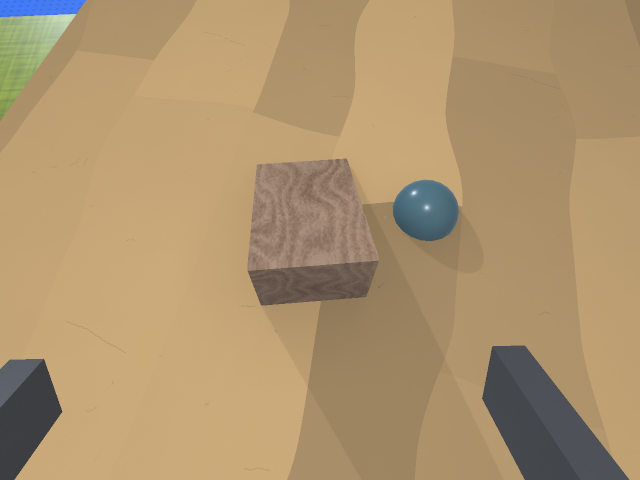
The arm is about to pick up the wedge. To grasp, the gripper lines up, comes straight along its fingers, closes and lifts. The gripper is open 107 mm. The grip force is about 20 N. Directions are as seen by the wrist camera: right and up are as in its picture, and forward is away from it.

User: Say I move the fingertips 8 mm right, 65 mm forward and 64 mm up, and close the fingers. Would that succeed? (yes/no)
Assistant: no

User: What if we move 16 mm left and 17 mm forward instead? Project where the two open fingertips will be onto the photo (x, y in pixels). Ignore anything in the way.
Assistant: [37, 362] and [408, 352]

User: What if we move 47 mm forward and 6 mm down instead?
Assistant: [140, 355] and [433, 347]

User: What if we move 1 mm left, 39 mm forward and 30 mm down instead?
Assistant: [127, 431] and [438, 421]

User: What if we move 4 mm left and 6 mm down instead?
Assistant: [38, 408] and [468, 394]
